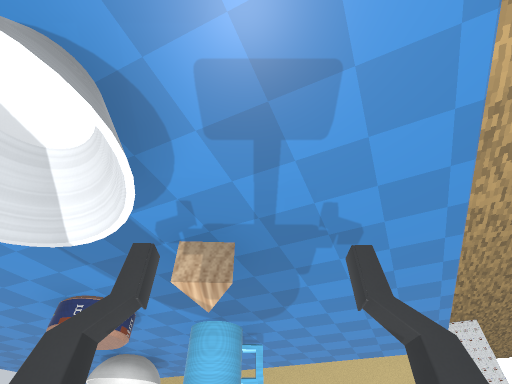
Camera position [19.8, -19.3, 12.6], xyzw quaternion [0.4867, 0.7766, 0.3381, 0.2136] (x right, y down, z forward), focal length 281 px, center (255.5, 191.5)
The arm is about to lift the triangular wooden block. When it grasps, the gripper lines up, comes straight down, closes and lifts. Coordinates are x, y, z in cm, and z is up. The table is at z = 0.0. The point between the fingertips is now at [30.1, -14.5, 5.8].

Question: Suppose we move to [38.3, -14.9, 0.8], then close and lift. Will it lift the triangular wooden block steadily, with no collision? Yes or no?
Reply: No

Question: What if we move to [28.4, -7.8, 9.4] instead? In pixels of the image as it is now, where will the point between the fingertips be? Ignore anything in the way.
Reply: [417, 346]

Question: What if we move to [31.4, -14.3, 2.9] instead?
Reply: [246, 218]

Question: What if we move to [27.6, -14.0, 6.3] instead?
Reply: [291, 237]

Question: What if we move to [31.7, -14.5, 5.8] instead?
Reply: [239, 266]

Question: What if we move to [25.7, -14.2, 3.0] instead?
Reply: [303, 146]

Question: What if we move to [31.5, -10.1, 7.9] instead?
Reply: [320, 321]

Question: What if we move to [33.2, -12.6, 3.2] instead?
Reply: [258, 245]
